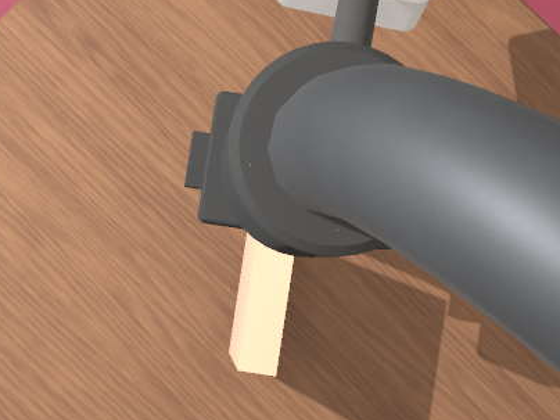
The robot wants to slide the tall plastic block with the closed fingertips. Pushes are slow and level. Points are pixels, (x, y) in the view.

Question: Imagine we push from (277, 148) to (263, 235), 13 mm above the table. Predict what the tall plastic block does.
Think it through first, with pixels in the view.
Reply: In the view, it goes mostly down.
The center of mass is at (260, 295). Projected to the push's height, it's at (255, 293).
The push's line passes through the center of mass.
Pushing down, through the center of mass, slides it with almost no turn.
Answer: It slides along with almost no turn.
